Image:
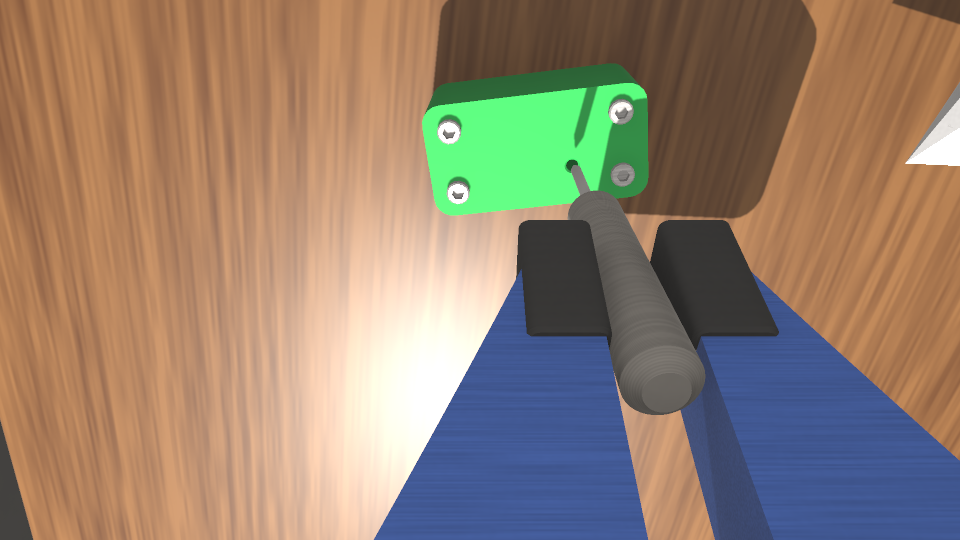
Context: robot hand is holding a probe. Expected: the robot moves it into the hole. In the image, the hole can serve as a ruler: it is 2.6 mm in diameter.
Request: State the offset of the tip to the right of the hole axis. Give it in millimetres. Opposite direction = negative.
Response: +0.4
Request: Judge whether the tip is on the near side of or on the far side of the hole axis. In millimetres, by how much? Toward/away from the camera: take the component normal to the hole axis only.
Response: near side, 1.1 mm
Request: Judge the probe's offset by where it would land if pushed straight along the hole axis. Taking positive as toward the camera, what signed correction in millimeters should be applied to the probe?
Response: -1.1 mm
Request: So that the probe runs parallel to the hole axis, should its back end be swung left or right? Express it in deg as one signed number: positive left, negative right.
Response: +2
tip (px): [574, 165]
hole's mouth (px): [572, 165]
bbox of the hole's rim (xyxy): [566, 159, 578, 171]
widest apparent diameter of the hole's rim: 12 px
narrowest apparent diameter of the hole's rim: 11 px
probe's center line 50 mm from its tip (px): [619, 277]
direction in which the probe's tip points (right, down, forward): [0.00, -0.45, 0.89]
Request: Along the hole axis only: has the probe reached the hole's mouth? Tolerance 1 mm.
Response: no
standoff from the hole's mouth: 3.4 mm
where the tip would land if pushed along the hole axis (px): [572, 160]
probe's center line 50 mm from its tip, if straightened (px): [609, 278]
